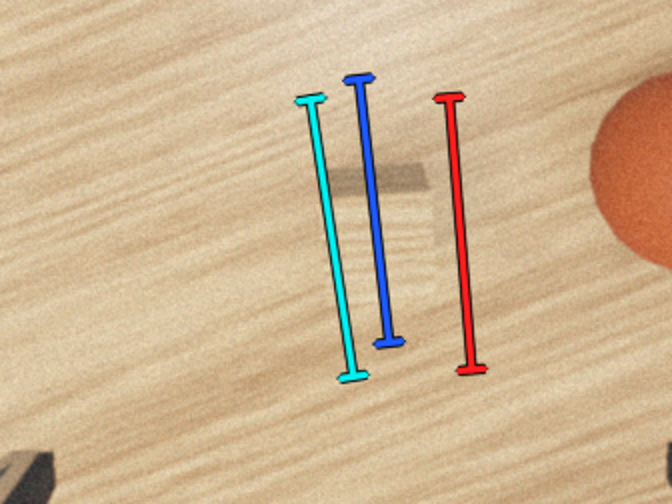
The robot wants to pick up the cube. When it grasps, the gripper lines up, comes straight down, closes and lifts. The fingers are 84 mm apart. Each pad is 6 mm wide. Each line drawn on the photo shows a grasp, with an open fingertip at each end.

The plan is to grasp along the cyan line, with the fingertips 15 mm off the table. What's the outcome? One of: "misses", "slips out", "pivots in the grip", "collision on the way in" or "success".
success
